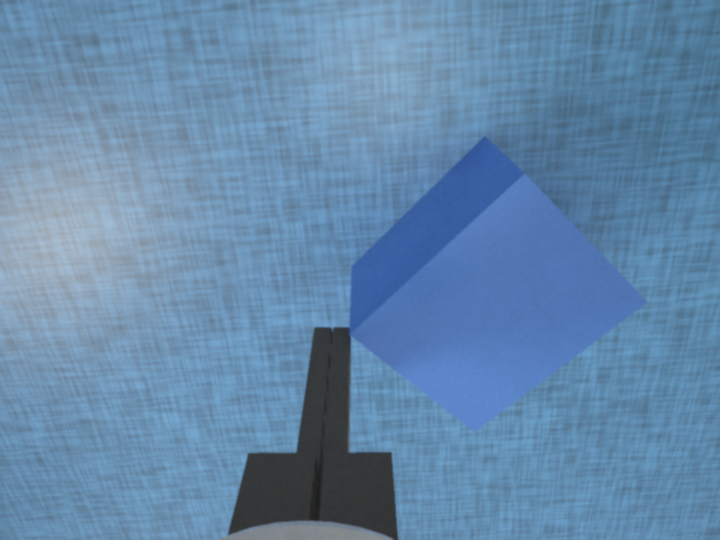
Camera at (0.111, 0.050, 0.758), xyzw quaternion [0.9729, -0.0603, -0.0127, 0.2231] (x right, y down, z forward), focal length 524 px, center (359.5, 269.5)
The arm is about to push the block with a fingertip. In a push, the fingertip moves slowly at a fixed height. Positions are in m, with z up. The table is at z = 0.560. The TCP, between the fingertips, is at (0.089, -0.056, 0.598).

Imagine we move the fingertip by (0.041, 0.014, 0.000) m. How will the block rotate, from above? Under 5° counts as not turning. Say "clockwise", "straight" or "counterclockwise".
clockwise

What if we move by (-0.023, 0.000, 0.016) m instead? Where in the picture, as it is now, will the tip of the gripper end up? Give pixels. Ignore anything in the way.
(264, 379)

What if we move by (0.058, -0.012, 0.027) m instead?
(511, 406)

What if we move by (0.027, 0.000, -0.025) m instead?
(400, 303)

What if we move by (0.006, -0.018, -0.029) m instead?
(356, 341)
